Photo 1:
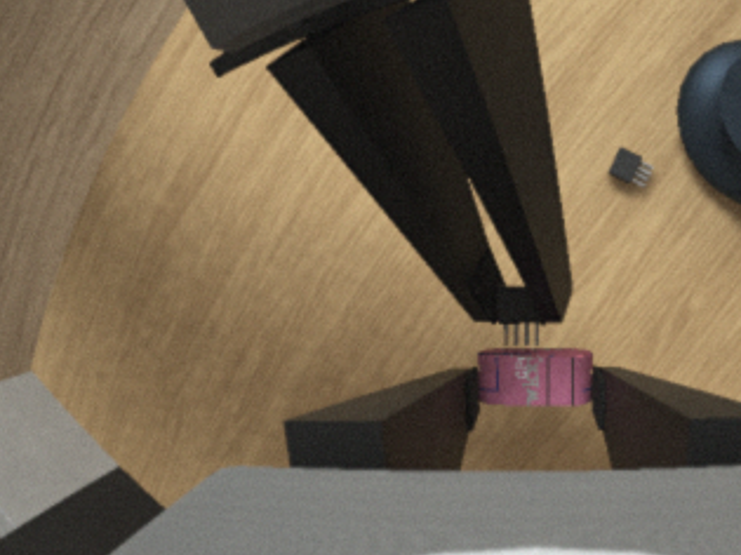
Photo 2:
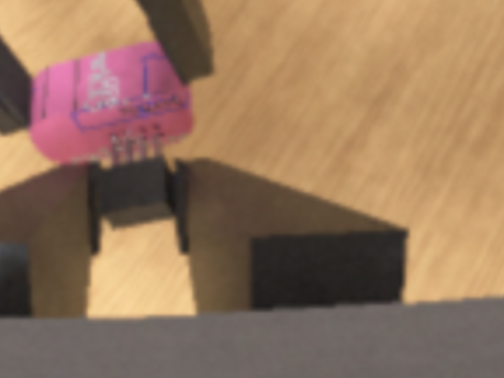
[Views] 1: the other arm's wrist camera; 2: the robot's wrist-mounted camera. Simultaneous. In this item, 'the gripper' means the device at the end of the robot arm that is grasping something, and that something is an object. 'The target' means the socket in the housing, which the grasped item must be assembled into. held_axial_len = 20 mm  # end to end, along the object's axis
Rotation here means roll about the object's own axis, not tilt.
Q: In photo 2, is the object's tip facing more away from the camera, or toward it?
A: away
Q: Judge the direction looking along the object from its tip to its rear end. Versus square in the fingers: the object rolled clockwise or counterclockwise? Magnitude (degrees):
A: 18° clockwise
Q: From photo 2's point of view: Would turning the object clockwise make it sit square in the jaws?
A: yes
